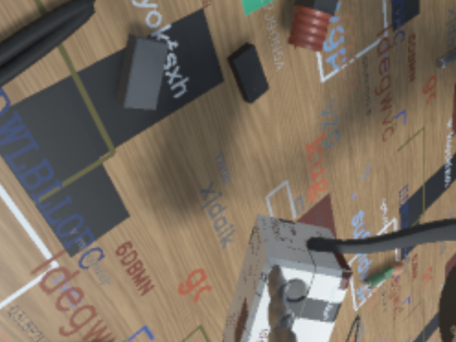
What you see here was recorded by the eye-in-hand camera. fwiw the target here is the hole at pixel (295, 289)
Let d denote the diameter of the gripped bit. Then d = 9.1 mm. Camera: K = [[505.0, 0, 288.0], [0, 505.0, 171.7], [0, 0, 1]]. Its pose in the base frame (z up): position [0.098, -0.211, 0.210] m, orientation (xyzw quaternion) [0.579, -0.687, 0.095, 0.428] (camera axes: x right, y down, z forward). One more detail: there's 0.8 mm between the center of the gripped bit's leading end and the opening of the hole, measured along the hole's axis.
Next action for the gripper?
Swing the gripped bit's rear end 4° to the right and 8° further from the camera, pivoting on its leading end. Move the gripped bit 4.8 mm to the right and 9.6 mm further from the camera. Then push it straight in.
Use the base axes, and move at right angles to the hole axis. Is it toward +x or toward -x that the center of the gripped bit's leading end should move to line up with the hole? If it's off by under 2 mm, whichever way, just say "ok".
-x
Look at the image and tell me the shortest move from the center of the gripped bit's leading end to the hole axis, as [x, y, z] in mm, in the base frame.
[-8.0, -4.9, 5.2]
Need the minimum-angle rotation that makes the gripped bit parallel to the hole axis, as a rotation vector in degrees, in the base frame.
[6, -6, 3]
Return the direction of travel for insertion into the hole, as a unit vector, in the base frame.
[-0.17, -0.58, -0.80]
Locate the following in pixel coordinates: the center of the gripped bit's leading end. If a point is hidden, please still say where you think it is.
(278, 274)
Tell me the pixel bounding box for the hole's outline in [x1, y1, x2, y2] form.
[283, 279, 306, 300]
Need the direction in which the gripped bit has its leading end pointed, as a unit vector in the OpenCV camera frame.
[-0.05, -0.21, 0.98]
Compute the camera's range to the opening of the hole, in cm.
21.0 cm
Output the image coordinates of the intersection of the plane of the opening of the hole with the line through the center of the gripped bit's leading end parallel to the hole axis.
(278, 273)
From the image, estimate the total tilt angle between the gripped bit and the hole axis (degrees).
9
